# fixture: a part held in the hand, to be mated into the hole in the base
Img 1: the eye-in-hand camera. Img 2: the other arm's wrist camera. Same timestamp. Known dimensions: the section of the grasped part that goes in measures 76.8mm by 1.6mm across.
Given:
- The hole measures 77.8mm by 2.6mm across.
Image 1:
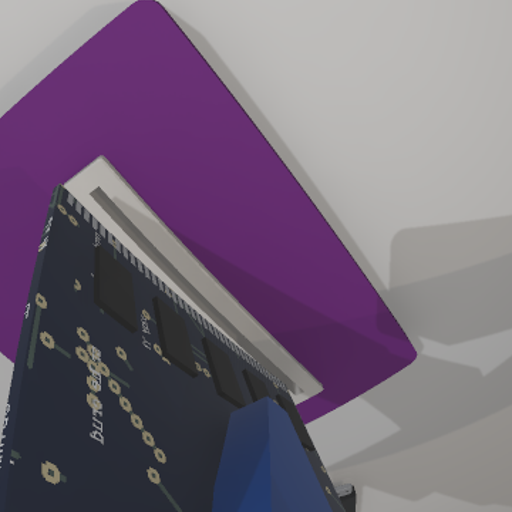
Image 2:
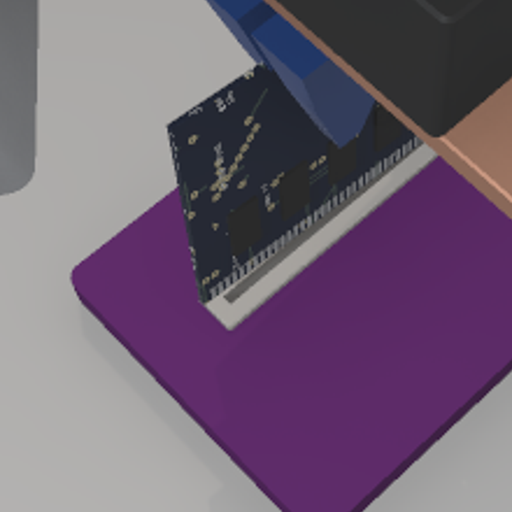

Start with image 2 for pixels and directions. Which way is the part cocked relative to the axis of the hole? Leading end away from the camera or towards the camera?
Towards
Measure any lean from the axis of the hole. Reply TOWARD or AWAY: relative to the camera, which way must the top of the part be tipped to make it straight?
TOWARD
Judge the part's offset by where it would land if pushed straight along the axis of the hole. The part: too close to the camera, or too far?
Too close
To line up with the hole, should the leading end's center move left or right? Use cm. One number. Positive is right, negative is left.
0.48
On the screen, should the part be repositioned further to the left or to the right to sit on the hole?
It should be repositioned further to the right.
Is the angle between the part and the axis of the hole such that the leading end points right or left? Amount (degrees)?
0°
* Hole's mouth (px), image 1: (214, 315)
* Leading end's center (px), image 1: (192, 312)
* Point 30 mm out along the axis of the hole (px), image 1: (225, 423)
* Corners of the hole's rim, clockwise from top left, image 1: (91, 196), (101, 189), (303, 390), (294, 394)
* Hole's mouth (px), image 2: (352, 196)
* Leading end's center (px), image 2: (331, 206)
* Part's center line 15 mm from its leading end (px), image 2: (330, 163)
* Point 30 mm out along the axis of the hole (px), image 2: (351, 125)
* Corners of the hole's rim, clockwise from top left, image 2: (225, 294), (462, 98), (470, 104), (233, 302)
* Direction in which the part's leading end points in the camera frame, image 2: [0.00, 0.59, 0.81]
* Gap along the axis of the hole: 0.50 cm
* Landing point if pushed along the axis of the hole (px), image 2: (332, 217)
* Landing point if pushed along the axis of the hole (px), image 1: (191, 297)
